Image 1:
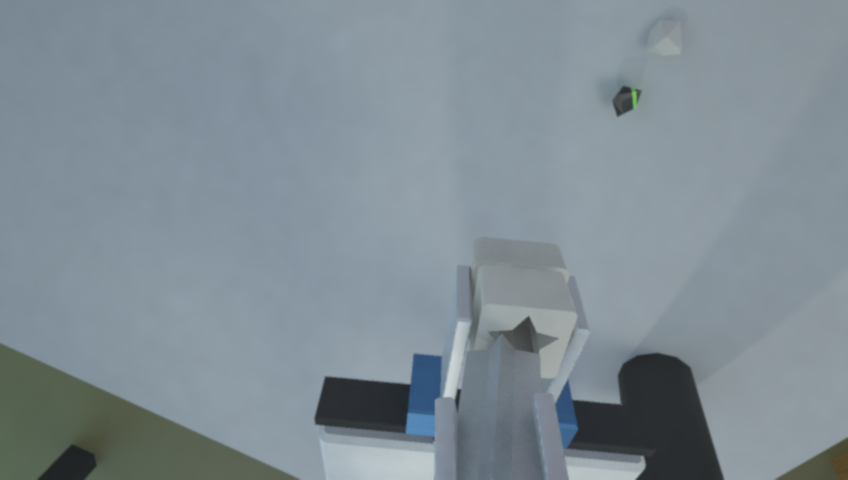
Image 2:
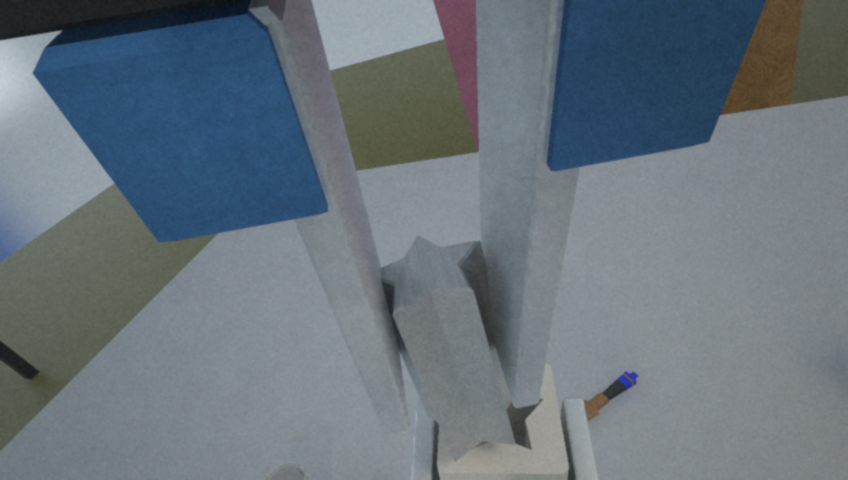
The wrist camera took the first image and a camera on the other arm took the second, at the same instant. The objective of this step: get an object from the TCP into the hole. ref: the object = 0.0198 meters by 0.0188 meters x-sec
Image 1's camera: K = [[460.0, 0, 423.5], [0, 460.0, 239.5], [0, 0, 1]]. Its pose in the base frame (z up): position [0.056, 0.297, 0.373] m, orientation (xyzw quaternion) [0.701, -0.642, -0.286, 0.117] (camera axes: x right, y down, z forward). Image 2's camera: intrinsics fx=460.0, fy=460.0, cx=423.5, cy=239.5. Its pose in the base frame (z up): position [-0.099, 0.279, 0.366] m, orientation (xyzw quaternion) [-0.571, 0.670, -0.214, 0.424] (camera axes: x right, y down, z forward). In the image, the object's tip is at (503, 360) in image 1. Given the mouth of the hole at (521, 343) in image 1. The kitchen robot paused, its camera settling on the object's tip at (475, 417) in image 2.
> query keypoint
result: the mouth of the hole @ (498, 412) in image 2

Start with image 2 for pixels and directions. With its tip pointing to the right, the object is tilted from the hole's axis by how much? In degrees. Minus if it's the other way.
8
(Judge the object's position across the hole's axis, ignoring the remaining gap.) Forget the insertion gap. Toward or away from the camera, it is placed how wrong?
Too much toward the camera
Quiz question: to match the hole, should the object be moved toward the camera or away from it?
Away from it
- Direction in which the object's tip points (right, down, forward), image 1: [0.19, -0.53, 0.83]
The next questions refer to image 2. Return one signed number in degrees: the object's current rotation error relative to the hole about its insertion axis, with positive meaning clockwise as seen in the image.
-12
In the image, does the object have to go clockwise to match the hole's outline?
Yes.
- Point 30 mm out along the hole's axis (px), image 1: (537, 441)
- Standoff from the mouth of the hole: 3.5 mm
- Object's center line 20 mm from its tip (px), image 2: (454, 354)
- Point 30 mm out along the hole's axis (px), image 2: (492, 313)
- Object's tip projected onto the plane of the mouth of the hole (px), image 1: (502, 350)
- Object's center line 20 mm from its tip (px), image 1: (499, 421)
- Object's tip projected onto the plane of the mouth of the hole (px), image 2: (477, 427)
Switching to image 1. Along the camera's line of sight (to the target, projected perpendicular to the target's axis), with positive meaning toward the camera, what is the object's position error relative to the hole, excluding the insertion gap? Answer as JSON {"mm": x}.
{"mm": -2.1}
